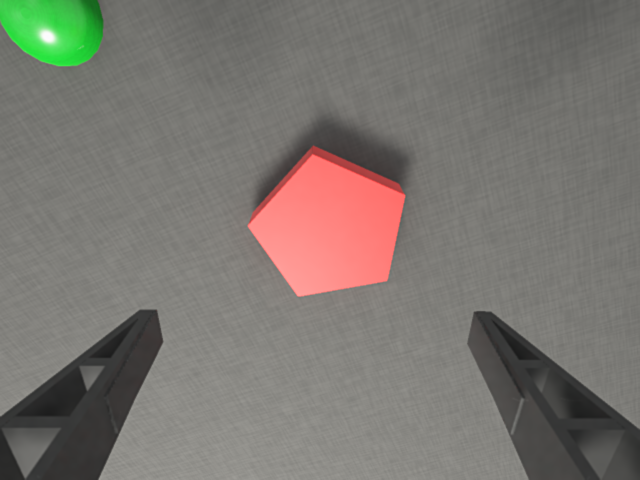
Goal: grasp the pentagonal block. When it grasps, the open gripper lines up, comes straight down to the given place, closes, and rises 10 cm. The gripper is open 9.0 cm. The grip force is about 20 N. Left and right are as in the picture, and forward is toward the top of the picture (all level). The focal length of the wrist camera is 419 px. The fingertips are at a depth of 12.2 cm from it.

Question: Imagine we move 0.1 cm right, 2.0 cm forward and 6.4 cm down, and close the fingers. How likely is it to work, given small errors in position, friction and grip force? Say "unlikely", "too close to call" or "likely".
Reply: likely

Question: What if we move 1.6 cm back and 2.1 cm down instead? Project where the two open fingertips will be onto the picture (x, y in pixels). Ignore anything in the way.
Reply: (188, 325) and (443, 326)

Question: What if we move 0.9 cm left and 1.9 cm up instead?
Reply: (99, 372) and (458, 374)

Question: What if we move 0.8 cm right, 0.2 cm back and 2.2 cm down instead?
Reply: (206, 289) and (471, 290)

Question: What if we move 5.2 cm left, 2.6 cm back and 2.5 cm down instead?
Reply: (56, 340) and (298, 341)

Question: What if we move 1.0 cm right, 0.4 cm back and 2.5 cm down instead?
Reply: (215, 289) and (474, 291)

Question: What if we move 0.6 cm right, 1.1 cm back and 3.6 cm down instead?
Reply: (212, 288) and (450, 290)

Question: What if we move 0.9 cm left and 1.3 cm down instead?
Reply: (147, 299) and (429, 301)
